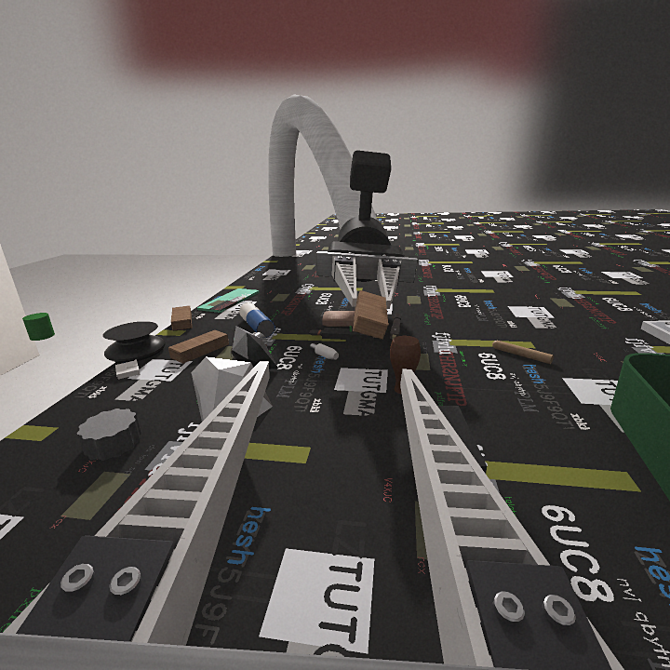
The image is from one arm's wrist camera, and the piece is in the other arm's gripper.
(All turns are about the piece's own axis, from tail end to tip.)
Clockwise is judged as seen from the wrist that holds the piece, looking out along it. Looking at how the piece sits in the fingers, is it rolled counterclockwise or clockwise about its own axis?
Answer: counterclockwise
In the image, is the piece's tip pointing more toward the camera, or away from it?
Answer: toward
